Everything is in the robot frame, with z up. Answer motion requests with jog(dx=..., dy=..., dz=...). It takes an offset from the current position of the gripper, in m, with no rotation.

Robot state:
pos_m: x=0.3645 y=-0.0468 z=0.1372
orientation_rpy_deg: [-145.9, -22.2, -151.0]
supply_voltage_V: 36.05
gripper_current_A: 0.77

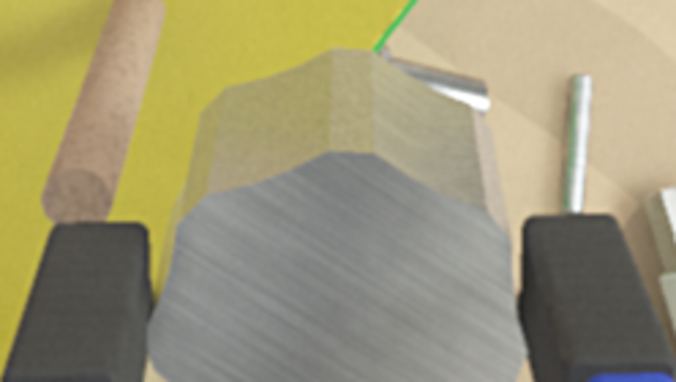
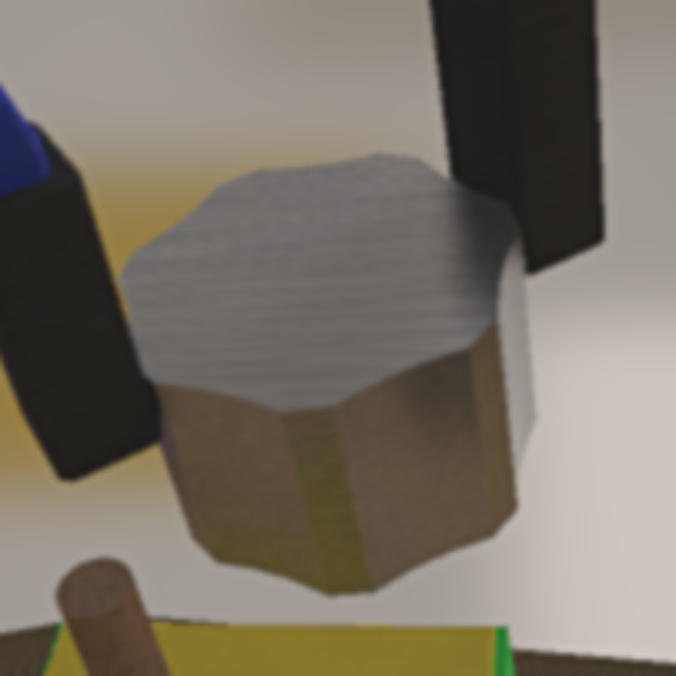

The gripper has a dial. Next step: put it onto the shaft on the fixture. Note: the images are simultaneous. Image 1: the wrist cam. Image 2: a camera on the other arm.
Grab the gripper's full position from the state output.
x=0.3645 y=-0.0468 z=0.1372
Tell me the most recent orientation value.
[-145.9, -22.2, -151.0]
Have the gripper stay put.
jog(dx=0.0000, dy=0.0000, dz=0.0000)
